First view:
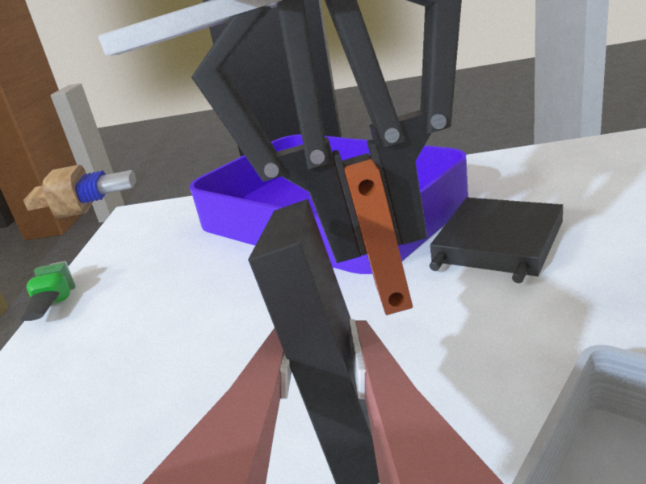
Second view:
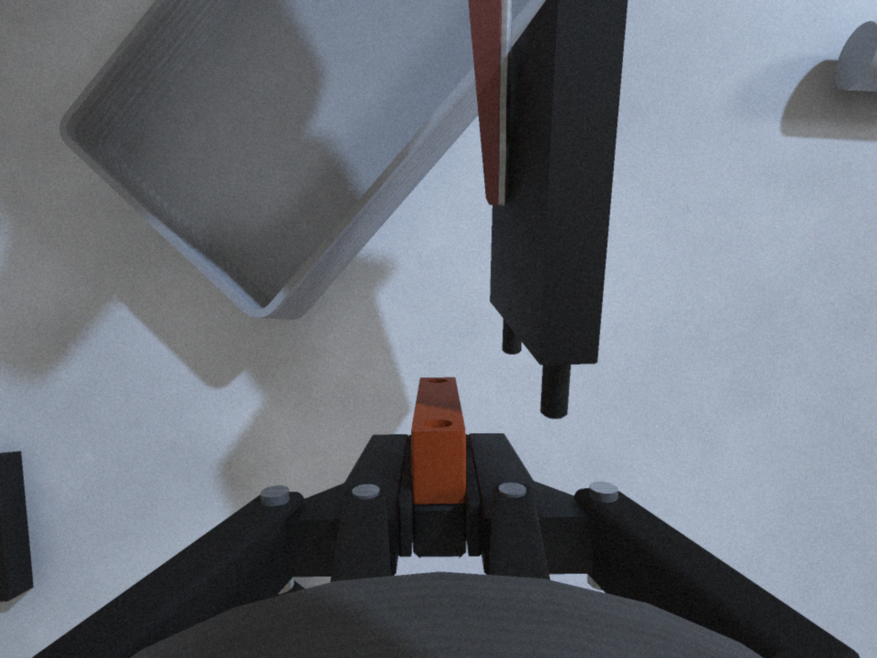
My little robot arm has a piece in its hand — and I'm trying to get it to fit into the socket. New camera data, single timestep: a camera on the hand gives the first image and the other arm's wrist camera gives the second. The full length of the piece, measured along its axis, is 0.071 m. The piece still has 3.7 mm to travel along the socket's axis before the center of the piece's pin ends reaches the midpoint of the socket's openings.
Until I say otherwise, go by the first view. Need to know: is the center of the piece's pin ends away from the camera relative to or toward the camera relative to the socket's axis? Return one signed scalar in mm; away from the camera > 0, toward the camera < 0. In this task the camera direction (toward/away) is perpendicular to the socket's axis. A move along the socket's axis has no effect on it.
3.5
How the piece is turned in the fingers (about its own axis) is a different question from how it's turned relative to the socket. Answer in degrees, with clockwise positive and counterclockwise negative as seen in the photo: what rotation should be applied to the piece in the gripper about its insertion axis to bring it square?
+19°
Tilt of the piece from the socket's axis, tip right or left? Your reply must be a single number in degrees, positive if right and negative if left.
1
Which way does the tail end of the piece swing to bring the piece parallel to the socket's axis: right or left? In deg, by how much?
1° right
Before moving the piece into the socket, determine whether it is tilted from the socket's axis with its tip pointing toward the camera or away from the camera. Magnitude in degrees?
9° away
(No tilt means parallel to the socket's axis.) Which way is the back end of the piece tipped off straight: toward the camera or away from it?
The back end is tipped toward the camera.
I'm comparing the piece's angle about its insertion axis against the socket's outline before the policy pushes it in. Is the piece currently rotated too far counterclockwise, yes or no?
Yes.
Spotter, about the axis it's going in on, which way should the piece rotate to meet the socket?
Clockwise
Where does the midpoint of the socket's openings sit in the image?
[382, 245]
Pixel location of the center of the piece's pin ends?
[321, 276]
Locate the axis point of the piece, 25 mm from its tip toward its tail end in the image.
[321, 301]
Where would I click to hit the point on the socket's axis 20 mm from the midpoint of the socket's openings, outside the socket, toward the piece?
[392, 271]
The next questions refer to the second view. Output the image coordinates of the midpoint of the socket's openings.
[437, 398]
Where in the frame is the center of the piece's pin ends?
[529, 378]
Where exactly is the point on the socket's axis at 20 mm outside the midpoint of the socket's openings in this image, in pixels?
[436, 309]
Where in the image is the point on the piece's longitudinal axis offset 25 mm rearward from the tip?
[534, 270]
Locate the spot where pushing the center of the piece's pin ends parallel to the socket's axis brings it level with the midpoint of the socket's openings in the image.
[529, 394]
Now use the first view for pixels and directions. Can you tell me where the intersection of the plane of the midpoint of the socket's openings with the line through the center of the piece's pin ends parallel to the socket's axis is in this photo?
[321, 272]
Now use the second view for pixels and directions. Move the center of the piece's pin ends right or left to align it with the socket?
left
